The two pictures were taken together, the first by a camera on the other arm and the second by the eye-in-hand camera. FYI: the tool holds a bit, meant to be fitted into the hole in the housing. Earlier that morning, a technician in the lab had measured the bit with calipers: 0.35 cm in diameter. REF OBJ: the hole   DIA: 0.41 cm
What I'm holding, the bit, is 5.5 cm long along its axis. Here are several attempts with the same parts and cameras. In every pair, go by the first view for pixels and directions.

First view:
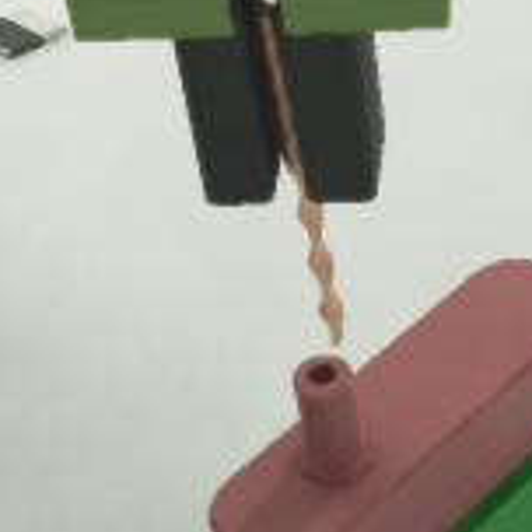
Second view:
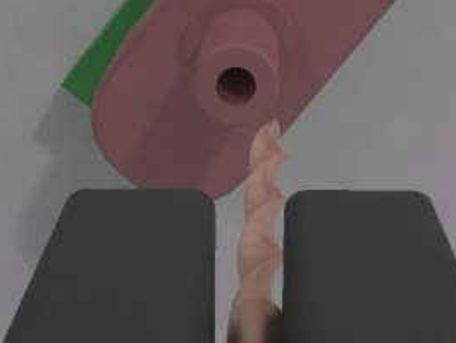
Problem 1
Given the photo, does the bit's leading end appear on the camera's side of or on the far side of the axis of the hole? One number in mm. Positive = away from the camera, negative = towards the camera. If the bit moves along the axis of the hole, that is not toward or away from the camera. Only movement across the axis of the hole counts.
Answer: -3
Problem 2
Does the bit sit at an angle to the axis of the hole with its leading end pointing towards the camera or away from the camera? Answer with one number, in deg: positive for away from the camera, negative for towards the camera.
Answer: 0
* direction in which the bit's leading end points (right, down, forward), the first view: [0.18, 0.71, 0.68]
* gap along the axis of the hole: 9 mm

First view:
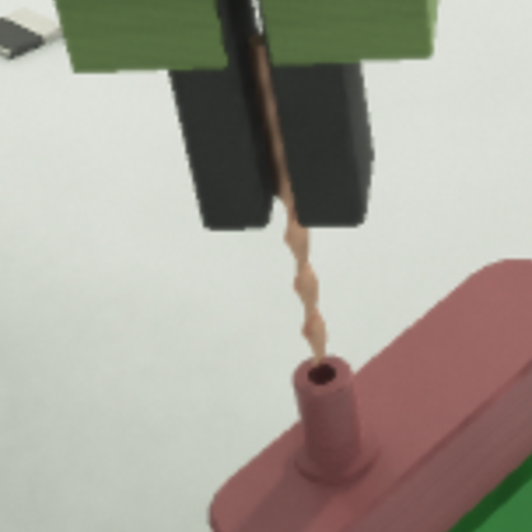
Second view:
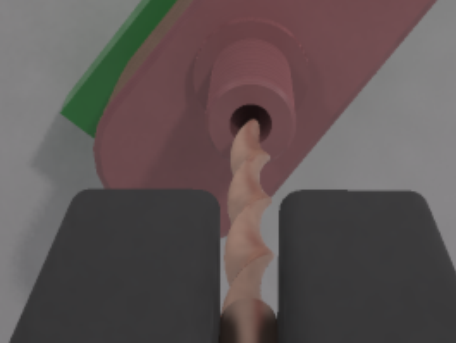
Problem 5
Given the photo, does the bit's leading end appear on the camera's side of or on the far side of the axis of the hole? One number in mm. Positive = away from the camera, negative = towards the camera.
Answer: 0
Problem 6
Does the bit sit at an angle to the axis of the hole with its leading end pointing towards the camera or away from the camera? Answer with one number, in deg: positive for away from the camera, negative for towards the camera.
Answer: 0
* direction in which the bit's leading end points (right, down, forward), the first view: [0.15, 0.71, 0.69]
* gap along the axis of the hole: 3 mm
